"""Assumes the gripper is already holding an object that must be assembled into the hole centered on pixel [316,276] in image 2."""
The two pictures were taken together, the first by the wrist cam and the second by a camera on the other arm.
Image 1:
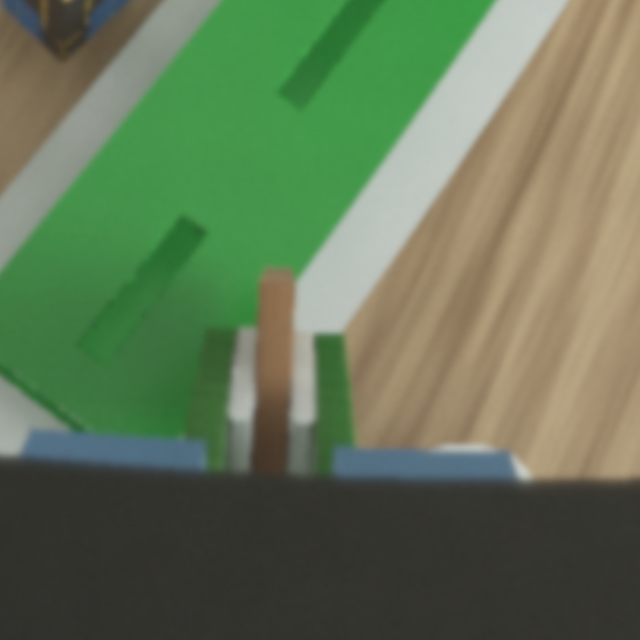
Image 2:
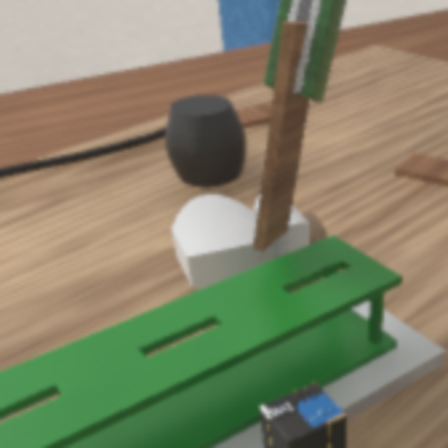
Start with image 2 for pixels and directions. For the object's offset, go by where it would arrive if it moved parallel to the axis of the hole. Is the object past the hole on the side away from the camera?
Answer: Yes
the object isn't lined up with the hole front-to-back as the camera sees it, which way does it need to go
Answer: forward, toward the camera
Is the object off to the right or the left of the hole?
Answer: It's off to the left.
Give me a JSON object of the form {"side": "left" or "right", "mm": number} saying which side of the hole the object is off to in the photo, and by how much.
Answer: {"side": "left", "mm": 13.9}
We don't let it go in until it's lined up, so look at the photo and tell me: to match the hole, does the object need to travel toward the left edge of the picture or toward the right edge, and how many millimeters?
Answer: Toward the right edge, 13.9 mm
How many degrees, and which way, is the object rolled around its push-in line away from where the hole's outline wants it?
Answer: 34° counterclockwise.
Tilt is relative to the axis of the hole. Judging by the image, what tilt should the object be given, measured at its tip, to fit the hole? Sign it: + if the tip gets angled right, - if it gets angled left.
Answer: 12°
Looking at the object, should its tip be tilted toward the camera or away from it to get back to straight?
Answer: away
